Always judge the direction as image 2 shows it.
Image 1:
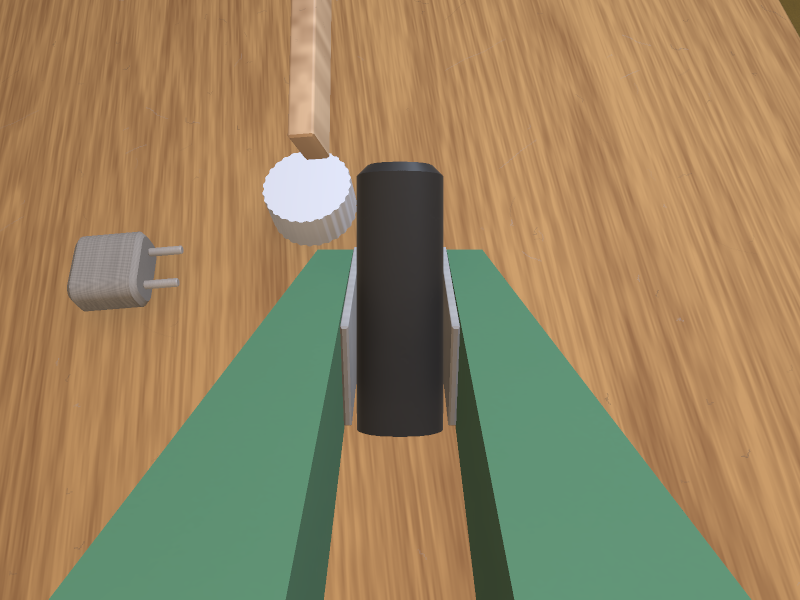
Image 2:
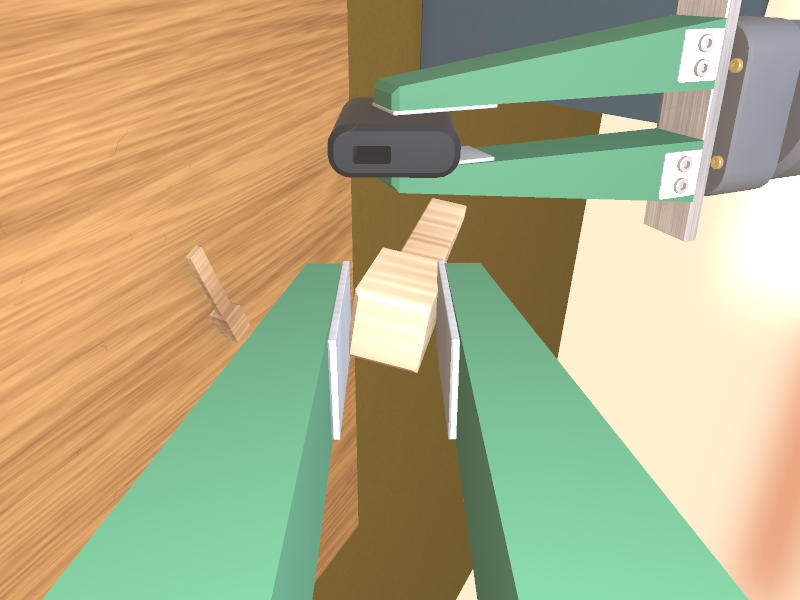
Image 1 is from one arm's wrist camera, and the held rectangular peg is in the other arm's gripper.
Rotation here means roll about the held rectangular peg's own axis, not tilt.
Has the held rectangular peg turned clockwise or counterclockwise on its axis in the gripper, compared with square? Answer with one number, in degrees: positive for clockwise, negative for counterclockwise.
+9

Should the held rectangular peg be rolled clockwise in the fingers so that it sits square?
No

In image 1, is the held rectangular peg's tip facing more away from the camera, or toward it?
Toward
